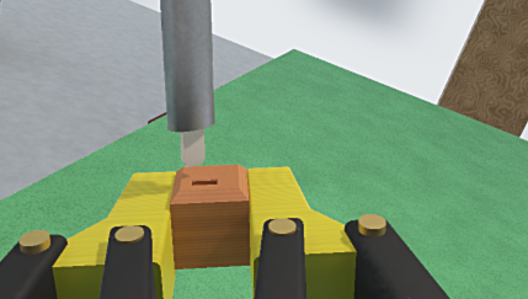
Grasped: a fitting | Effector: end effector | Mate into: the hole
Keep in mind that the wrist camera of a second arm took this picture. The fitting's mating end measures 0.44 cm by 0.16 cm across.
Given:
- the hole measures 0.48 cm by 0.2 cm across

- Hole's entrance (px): (203, 181)
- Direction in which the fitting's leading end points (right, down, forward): [0.00, 0.95, 0.30]

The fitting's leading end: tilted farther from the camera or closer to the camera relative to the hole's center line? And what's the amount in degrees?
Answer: 0 deg
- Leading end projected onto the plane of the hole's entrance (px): (194, 177)
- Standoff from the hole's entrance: 3 mm

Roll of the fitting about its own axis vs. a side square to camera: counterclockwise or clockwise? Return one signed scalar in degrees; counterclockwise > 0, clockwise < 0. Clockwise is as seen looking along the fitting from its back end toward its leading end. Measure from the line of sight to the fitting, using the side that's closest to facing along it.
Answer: +25
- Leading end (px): (193, 164)

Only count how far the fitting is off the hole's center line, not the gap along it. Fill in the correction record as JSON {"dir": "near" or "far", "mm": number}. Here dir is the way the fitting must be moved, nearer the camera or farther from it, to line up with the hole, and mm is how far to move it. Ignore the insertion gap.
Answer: {"dir": "near", "mm": 2}

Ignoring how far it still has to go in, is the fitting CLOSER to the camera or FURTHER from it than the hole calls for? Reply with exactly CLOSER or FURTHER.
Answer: FURTHER
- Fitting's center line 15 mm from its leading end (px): (190, 91)

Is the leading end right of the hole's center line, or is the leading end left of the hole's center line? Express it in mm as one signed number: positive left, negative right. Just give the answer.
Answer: +2

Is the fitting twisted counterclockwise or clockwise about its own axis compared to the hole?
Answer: Counterclockwise

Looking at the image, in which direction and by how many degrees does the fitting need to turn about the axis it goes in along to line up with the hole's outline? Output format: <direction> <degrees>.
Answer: clockwise 29

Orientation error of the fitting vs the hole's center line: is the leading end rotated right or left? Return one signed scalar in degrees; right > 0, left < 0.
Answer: -1

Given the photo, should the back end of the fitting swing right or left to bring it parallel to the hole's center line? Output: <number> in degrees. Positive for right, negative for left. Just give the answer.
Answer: -1
